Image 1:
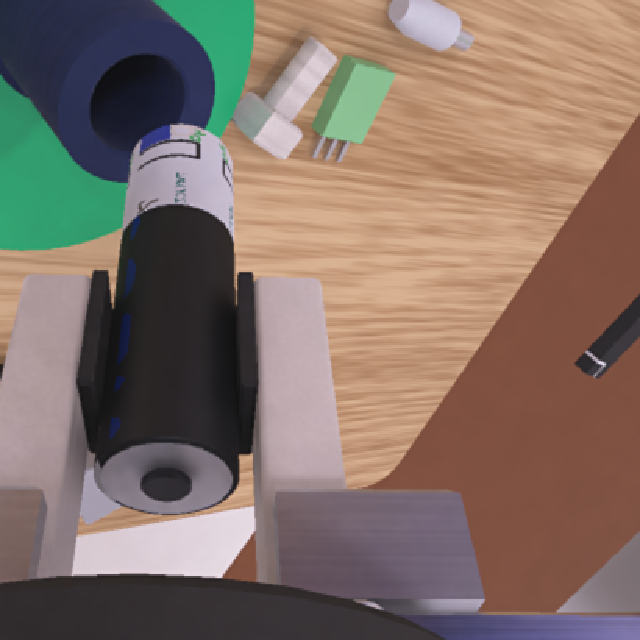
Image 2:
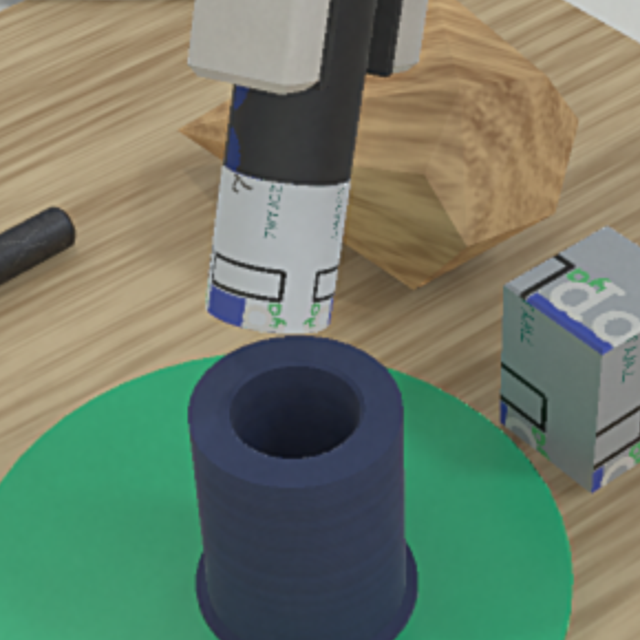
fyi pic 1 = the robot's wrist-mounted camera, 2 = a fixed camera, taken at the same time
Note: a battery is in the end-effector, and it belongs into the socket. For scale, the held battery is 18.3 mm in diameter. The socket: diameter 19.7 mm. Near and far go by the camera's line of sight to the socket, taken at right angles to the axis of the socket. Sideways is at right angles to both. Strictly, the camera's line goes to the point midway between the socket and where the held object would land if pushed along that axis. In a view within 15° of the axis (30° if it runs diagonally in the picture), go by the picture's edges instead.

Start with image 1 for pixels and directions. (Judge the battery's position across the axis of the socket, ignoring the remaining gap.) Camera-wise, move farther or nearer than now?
Nearer

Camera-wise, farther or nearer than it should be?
Farther

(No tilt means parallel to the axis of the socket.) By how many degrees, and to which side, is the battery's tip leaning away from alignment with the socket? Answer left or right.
24.5 degrees, right
